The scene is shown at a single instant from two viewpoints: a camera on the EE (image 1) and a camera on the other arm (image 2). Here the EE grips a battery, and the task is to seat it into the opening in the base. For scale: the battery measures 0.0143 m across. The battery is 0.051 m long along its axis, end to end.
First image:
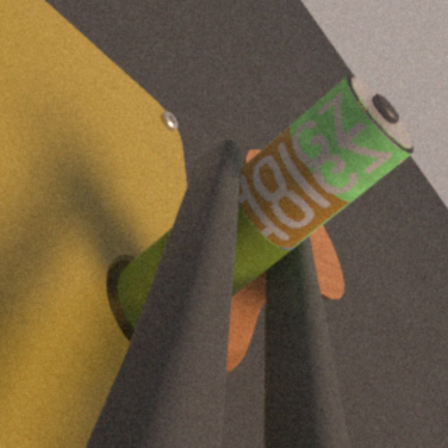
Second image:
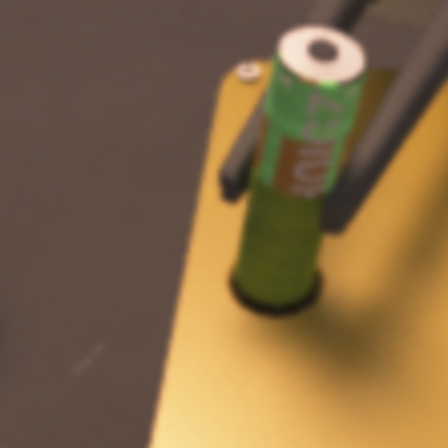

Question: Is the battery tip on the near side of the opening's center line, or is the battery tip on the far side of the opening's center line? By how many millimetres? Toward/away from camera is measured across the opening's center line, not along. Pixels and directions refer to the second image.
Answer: 0 mm

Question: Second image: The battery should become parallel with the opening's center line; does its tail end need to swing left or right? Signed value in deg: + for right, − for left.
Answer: -9

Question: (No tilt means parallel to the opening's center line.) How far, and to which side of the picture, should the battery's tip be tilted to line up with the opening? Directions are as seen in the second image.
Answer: 9° to the right

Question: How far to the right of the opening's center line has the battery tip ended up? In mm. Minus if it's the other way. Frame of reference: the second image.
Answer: 0

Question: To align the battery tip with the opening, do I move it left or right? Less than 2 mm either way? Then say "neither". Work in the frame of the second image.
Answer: neither
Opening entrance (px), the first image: (143,305)
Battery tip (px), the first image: (151,303)
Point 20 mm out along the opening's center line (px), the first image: (241,240)
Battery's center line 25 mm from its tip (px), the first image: (259,213)
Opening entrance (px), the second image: (275,280)
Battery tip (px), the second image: (273,275)
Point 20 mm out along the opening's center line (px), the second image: (275,201)
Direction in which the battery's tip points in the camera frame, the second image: [-0.19, 0.69, 0.70]
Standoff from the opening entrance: 1 mm
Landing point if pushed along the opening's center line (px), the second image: (273,279)
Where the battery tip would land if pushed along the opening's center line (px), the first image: (145,306)
